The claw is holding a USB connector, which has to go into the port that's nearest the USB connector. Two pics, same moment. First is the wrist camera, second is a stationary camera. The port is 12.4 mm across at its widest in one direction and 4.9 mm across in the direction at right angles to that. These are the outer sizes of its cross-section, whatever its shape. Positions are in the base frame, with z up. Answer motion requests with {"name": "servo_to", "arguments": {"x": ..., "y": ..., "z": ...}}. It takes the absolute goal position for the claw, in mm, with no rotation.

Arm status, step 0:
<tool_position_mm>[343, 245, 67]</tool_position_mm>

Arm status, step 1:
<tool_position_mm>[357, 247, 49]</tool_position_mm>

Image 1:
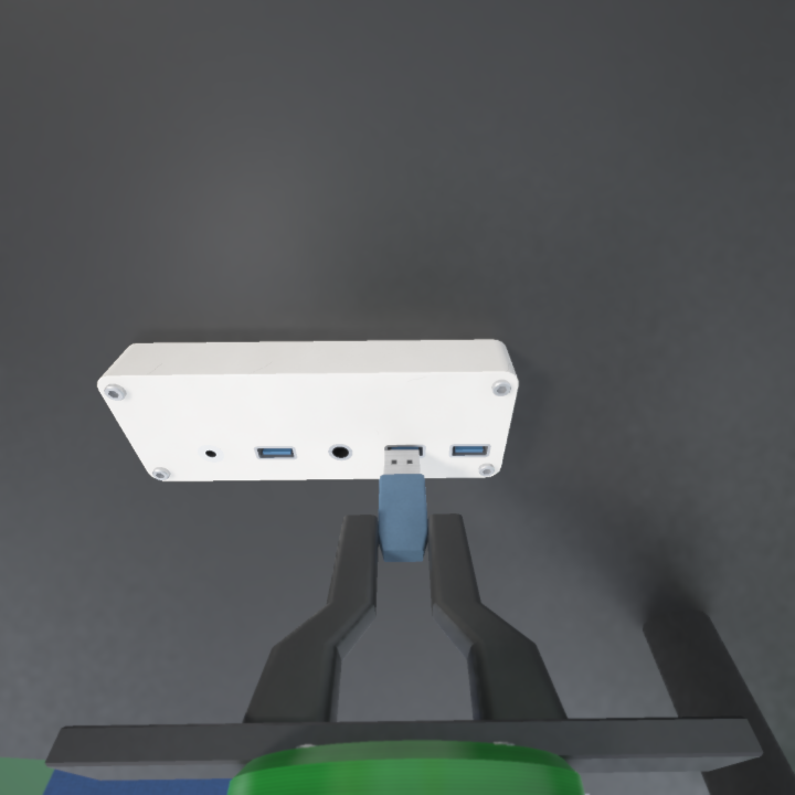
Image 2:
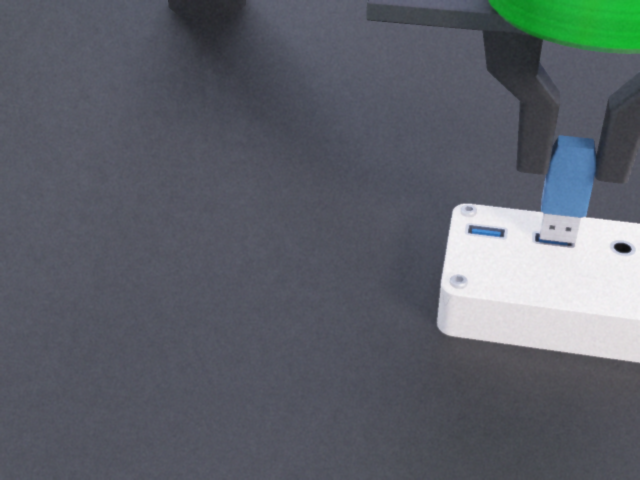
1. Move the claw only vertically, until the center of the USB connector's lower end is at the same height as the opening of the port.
{"name": "servo_to", "arguments": {"x": 357, "y": 247, "z": 48}}

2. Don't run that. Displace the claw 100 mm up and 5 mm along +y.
{"name": "servo_to", "arguments": {"x": 357, "y": 252, "z": 149}}
